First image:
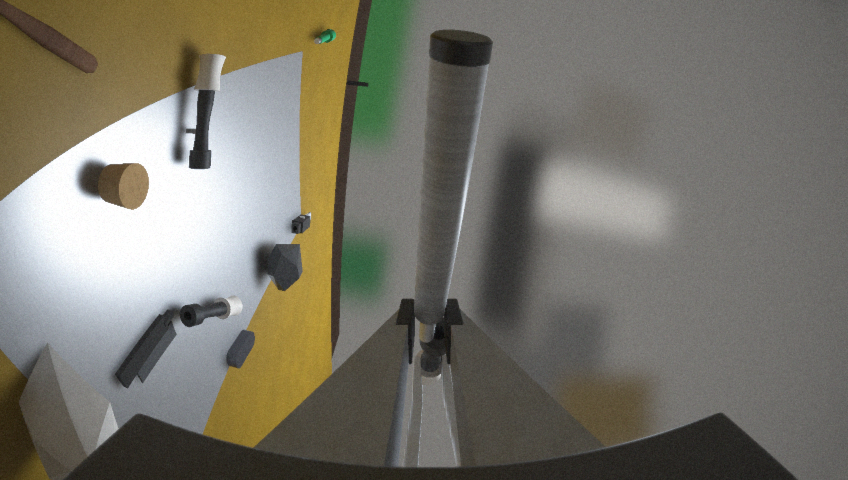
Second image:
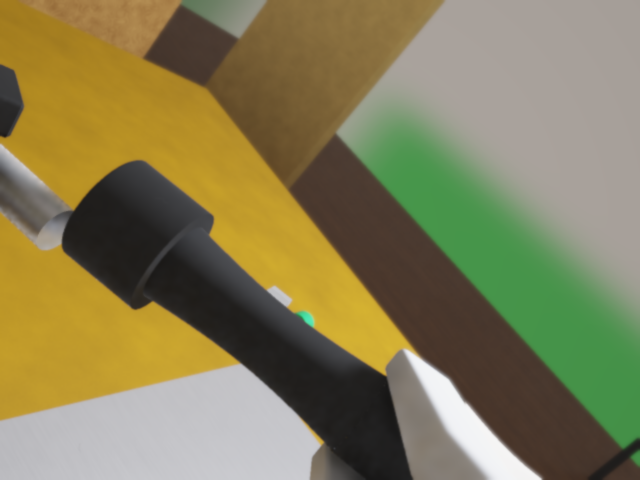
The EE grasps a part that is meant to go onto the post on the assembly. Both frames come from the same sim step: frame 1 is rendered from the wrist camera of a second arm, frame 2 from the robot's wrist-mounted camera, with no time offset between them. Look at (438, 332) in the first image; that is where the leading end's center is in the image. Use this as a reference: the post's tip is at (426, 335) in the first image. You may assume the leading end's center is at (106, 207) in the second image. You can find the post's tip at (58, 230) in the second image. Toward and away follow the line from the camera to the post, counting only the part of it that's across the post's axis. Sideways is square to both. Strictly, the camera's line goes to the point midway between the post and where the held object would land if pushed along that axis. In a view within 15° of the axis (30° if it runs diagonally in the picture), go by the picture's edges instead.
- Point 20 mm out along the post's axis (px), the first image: (424, 352)
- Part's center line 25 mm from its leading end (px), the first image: (434, 347)
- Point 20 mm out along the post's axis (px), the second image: (155, 320)
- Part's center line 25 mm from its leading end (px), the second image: (239, 314)
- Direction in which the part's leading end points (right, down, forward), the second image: [-0.78, -0.62, 0.10]
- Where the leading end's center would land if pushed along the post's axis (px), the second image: (94, 196)
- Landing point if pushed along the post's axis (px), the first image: (438, 330)

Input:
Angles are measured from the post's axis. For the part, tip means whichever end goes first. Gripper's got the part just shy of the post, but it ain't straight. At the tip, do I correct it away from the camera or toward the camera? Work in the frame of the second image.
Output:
Away

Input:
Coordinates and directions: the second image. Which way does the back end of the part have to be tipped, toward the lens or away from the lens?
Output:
Toward the lens
